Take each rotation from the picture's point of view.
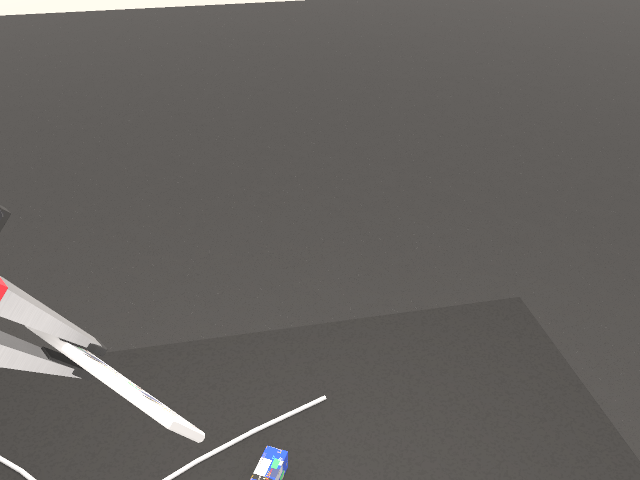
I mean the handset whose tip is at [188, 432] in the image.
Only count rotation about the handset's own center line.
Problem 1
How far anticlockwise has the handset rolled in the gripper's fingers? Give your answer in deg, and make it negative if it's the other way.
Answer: -10
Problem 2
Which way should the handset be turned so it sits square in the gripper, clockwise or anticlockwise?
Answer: Anticlockwise
